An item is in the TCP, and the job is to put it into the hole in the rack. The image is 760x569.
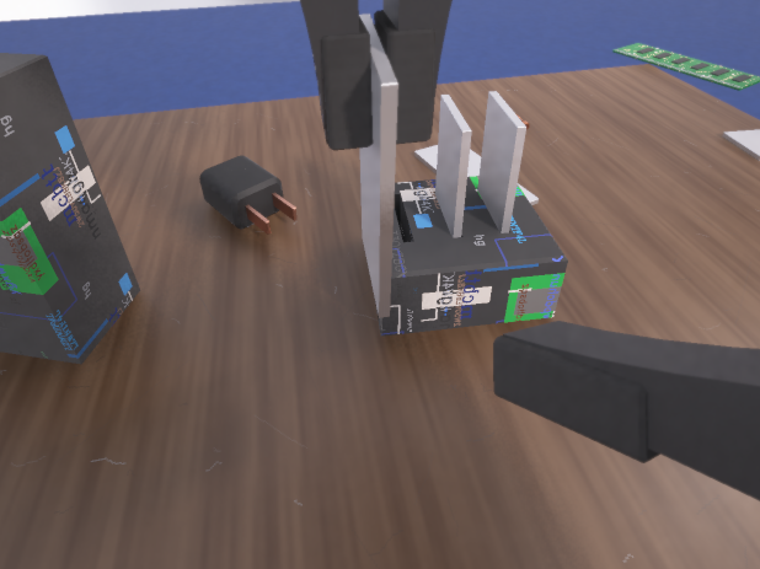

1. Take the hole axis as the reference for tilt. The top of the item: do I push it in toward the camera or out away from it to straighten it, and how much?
Out away from the camera, 9 degrees
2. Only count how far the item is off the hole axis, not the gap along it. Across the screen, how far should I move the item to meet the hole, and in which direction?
8.0 mm to the right
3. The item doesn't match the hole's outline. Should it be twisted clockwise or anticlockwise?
clockwise
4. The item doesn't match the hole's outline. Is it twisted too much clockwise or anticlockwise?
anticlockwise
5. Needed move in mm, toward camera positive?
-41.2 mm
